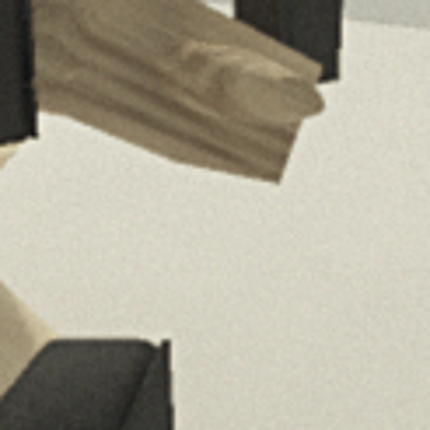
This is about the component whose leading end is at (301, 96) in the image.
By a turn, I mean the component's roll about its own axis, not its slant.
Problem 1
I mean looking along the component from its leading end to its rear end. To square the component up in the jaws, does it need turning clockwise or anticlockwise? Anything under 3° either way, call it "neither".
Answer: Anticlockwise
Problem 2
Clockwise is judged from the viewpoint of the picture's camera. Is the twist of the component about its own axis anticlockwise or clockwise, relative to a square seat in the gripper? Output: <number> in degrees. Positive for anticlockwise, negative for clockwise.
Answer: -29.0
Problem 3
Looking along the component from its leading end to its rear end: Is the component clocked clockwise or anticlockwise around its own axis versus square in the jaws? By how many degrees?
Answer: Clockwise, 29.0°
